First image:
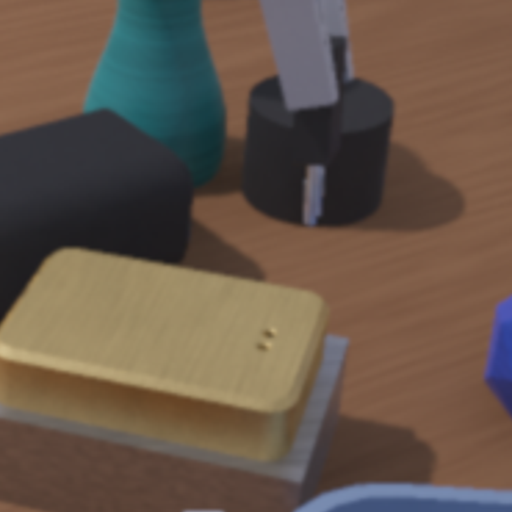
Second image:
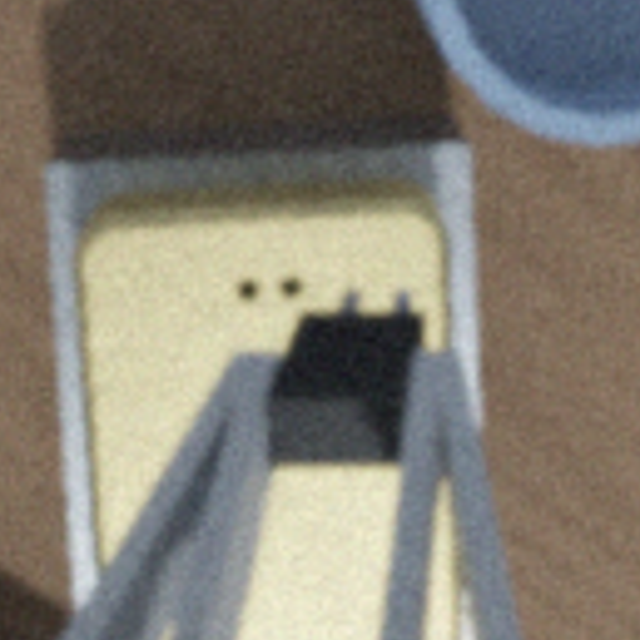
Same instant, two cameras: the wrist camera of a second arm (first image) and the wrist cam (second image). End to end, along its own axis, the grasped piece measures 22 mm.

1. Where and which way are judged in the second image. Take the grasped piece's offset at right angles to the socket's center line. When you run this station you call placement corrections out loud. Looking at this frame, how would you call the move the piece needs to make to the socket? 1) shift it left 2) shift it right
1

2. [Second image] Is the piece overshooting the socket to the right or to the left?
right

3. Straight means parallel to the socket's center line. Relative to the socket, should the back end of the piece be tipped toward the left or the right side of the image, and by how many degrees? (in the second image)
Toward the right side, 9 degrees

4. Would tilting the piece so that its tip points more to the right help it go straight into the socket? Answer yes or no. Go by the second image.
no

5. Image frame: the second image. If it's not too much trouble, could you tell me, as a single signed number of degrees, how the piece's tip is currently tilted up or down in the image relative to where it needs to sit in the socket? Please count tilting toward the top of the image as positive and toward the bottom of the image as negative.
+4°

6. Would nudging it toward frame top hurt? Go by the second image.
Yes

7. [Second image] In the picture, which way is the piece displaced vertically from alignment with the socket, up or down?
Up

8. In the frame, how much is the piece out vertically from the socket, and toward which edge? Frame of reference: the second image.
5.8 mm, toward the top edge
